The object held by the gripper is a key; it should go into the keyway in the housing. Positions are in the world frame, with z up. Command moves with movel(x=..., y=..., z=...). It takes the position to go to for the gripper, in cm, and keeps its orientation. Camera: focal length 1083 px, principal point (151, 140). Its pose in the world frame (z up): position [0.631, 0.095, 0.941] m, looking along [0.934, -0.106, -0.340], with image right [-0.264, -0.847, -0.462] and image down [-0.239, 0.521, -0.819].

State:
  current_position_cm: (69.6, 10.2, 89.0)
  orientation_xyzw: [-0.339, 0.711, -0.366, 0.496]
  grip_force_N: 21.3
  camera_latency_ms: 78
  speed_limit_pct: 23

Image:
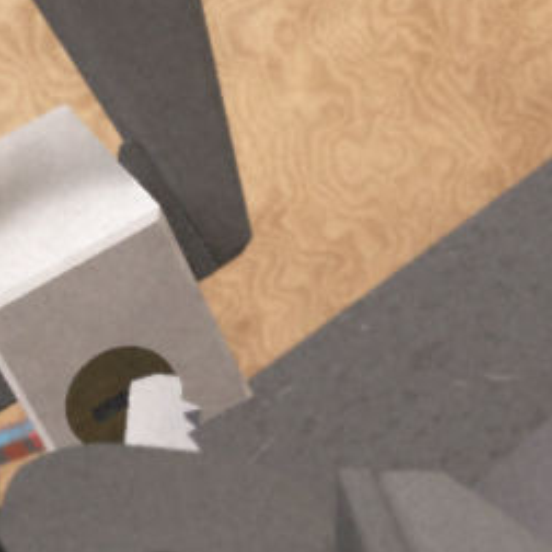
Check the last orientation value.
[-0.339, 0.711, -0.366, 0.496]

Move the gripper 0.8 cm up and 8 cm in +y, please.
movel(x=69.6, y=18.2, z=89.8)
